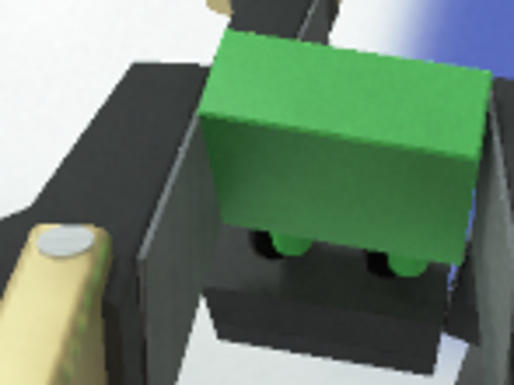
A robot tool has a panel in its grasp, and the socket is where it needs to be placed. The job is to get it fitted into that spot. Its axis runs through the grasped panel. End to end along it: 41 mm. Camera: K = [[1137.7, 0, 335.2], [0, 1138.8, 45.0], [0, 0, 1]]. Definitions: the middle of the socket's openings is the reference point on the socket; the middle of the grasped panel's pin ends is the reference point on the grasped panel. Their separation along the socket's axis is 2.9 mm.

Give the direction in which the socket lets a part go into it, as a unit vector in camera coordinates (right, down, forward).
[0.02, 0.54, 0.84]

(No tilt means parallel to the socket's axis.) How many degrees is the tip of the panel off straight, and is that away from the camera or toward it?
1.7°, toward the camera

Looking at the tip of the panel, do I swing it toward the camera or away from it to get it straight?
Away

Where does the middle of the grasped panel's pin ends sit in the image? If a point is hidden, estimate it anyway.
(350, 249)

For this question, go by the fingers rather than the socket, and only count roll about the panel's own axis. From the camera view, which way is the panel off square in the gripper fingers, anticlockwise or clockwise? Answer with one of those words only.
clockwise

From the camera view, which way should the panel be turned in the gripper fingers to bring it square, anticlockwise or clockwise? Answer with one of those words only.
anticlockwise

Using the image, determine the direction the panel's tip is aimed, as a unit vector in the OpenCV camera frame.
[0.02, 0.57, 0.82]

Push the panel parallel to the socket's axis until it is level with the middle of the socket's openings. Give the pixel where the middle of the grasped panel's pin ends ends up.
(350, 257)

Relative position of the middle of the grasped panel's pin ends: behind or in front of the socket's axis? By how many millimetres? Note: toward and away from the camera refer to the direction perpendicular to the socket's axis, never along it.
1.9 mm in front

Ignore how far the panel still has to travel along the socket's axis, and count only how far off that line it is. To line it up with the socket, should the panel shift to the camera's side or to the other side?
the other side

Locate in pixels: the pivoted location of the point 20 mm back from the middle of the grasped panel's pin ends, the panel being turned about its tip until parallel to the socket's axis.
(349, 185)

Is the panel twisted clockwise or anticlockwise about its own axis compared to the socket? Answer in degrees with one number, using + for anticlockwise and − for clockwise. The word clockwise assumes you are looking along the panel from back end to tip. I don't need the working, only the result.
-1.4

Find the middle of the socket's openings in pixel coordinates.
(331, 245)
